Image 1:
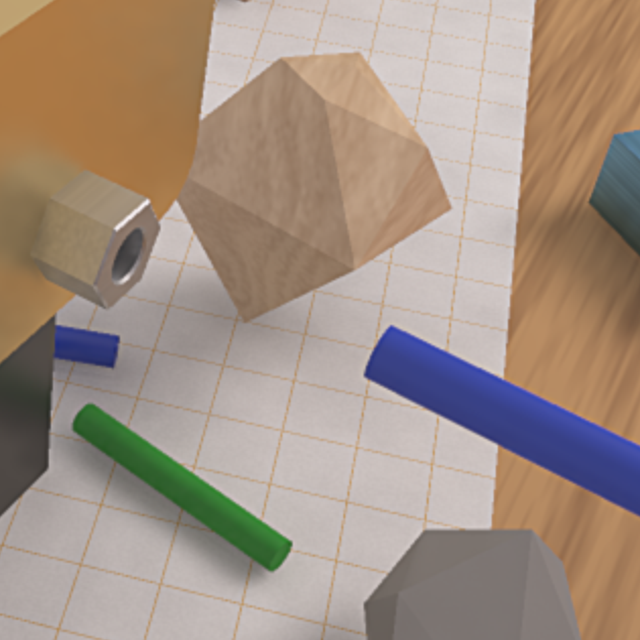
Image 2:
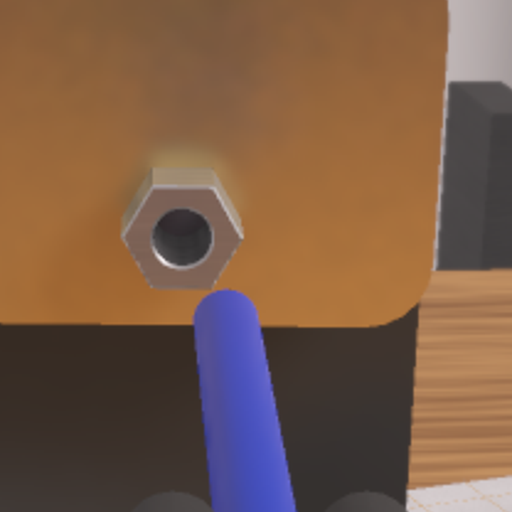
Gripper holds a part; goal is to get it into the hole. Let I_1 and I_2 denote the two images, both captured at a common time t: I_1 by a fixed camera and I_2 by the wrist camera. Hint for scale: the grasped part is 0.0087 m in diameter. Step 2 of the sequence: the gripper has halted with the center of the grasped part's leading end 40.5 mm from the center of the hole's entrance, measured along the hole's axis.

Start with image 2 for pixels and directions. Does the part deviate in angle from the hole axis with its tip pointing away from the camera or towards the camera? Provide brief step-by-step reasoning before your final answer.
Tip at [225, 320]
50 mm back along its center line: [247, 470]
If it were straight, that would be at [241, 456]
The difference has a component of 14.9 px away from the camera
At about 8.46 px/mm, that's 14.9 / 8.46 = 1.8 mm
Its tail end leans asin(1.8 / 50) = 2° that way, so its tip points towards the camera
=> towards
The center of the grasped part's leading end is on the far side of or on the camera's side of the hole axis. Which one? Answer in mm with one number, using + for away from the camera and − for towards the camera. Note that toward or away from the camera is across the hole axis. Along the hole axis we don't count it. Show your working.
Image 2: tip at [225, 320], hole at [182, 238]
Image 1: tip at [378, 351], hole at [129, 256]
Let g be the gap along the axis, d the offset away from image 2's camera, and s the offset to the right in image 2
s ≈ 5.1 mm
In image 2 it looks 11.2 mm out along the axis: 0.26 g + 0.97 d - 0.03 s = 11.2
In image 1 it looks 38.9 mm out along the axis: 0.92 g + 0.3 d + 0.25 s = 38.9
Solving: g = 40.6 mm, d = 0.8 mm
=> 0.8
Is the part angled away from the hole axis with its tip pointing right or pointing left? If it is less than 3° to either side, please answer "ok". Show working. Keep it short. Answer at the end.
Tip at [225, 320]
50 mm back along its center line: [247, 470]
If it were straight, that would be at [241, 456]
The difference has a component of 4.8 px right
At about 9.09 px/mm, that's 4.8 / 9.09 = 0.5 mm
Its tail end leans asin(0.5 / 50) = 1° that way, so its tip points left
=> ok
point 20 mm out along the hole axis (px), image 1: [240, 309]
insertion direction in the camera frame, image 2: [-0.03, -0.37, 0.93]
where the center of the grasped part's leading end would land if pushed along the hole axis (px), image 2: [216, 241]
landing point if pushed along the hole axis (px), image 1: [147, 241]
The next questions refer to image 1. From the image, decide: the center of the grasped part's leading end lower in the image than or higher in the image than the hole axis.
higher
